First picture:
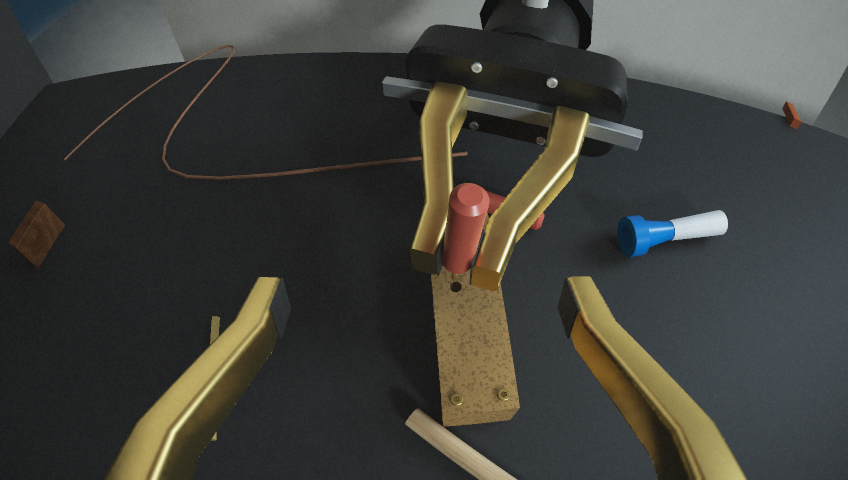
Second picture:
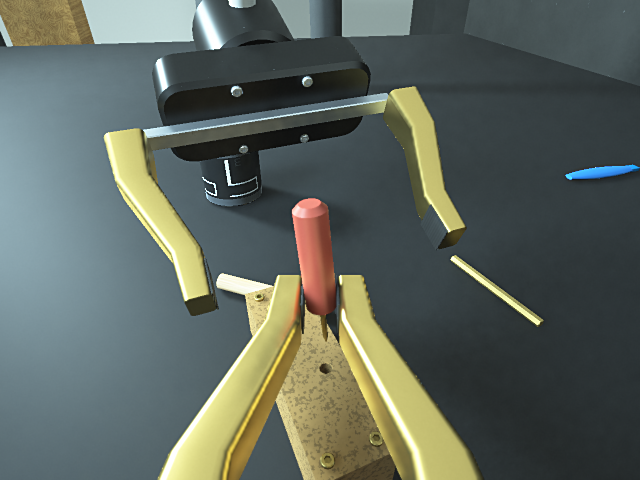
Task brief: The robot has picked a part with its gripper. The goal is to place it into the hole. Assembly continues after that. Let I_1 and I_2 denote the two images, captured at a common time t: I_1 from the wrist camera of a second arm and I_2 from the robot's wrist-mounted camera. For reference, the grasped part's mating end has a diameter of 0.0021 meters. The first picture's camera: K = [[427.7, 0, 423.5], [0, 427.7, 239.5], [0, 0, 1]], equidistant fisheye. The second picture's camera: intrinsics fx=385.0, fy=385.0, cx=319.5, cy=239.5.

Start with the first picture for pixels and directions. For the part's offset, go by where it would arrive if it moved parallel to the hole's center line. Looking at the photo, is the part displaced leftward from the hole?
Yes
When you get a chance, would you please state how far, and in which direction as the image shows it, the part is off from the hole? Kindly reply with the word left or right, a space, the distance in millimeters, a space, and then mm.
left 1 mm
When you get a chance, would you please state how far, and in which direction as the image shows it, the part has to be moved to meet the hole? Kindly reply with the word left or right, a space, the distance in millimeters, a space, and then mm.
right 1 mm
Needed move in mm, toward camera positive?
-3 mm
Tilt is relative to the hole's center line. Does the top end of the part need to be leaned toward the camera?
No
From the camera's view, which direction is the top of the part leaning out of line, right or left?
Right
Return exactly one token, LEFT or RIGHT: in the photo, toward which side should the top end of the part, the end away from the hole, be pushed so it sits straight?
LEFT
